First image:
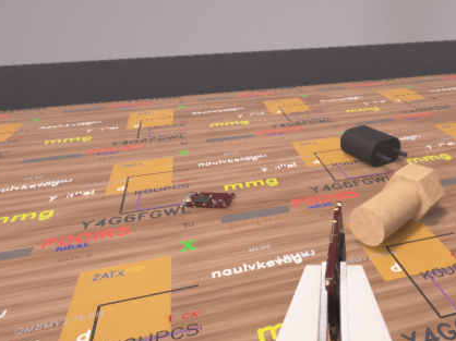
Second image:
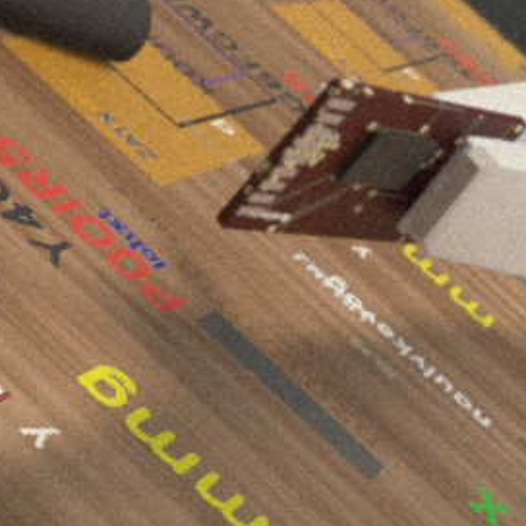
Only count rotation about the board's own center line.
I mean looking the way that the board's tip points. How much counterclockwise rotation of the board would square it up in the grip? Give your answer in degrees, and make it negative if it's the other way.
-4

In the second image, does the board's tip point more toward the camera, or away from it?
Toward

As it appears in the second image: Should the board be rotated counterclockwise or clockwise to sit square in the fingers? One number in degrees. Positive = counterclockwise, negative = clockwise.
4

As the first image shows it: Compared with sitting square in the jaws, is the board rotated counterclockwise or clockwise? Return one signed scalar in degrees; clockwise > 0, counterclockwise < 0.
-4

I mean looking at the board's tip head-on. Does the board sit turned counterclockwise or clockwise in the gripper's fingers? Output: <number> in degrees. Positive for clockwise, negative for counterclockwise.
4
